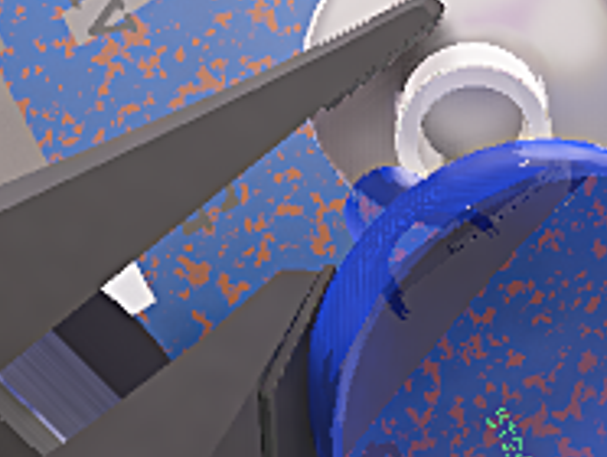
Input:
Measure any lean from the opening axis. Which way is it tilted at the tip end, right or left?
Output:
left
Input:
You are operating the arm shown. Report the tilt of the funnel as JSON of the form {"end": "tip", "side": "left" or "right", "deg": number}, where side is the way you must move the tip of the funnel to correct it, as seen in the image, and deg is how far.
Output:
{"end": "tip", "side": "right", "deg": 18}
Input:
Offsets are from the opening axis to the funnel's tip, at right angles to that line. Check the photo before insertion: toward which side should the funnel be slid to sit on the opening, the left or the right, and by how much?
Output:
The right, 11.8 mm
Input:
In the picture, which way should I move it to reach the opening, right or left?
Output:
right
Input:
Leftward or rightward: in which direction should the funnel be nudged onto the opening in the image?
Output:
Rightward
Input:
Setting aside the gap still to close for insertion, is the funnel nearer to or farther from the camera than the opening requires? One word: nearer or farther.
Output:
farther
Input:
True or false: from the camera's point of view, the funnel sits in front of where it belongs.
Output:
False
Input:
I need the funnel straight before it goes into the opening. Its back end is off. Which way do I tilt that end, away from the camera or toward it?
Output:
Away from the camera.
